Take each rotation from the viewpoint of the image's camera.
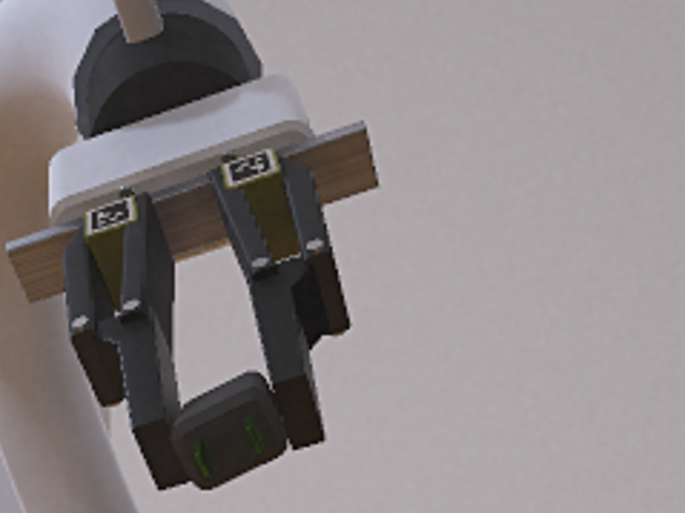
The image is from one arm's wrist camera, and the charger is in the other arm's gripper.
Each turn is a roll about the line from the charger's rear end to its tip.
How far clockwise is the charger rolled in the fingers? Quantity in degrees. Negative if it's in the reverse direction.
-9.1
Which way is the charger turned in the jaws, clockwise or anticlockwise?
anticlockwise
